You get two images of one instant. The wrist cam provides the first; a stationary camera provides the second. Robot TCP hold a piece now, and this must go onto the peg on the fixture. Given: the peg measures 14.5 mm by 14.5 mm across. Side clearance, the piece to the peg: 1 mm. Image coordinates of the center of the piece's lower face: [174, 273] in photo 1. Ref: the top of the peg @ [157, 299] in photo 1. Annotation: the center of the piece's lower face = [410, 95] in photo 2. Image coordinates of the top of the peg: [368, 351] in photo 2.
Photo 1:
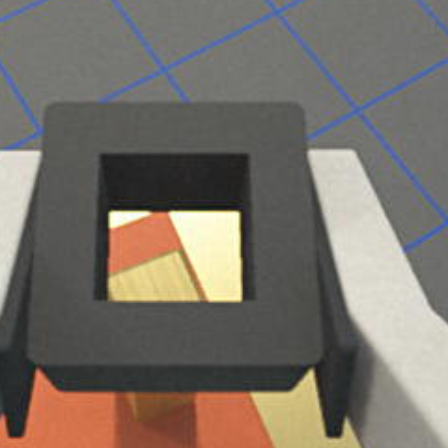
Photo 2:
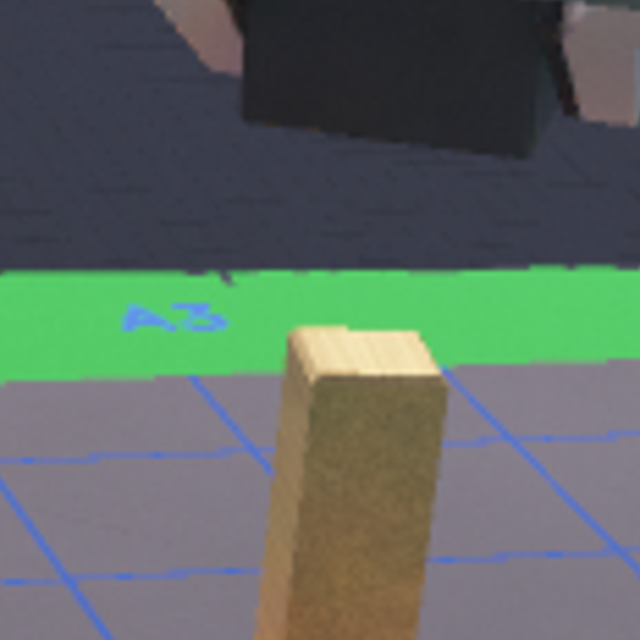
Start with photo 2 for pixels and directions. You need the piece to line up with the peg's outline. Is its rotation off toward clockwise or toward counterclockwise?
It's off toward clockwise.
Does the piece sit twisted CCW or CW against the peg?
It sits twisted 23° CW.
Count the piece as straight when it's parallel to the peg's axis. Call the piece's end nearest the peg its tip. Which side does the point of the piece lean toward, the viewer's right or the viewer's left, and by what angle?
The viewer's right, 2°
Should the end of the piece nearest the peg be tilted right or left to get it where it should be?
left
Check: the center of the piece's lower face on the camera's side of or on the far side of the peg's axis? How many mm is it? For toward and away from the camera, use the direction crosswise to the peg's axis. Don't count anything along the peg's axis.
camera's side, 5.6 mm
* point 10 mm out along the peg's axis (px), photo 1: [157, 280]
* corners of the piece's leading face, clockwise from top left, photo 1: [64, 167], [284, 167], [298, 393], [51, 393]
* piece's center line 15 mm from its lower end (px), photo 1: [174, 233]
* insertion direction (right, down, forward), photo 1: [-0.02, 0.44, 0.90]
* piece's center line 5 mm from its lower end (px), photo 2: [415, 46]
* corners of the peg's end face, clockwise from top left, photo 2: [298, 328], [415, 331], [439, 375], [320, 372]
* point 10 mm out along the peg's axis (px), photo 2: [379, 260]
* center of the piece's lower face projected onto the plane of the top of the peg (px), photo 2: [377, 372]
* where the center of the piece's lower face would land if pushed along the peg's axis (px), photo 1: [169, 333]
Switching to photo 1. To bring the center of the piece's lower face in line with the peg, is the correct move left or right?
left
